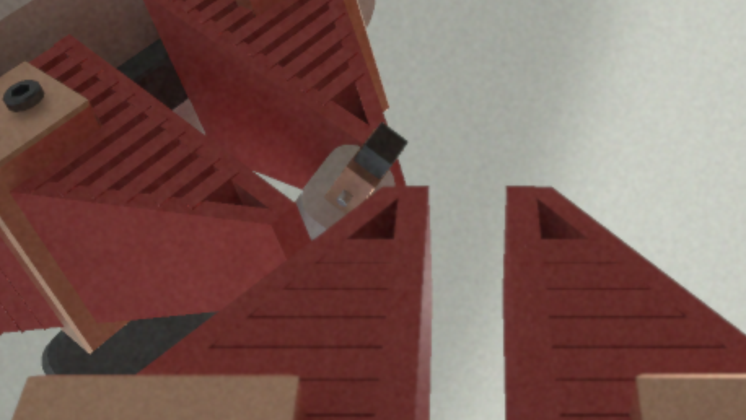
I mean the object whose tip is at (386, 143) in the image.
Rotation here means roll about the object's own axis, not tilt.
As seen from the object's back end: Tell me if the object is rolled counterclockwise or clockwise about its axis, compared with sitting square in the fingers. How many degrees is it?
12° clockwise
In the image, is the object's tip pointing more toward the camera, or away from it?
Toward
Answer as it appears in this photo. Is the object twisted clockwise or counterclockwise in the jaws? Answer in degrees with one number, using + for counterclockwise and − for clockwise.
+12
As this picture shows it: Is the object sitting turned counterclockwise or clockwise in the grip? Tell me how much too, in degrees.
12° counterclockwise
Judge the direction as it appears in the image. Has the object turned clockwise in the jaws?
No
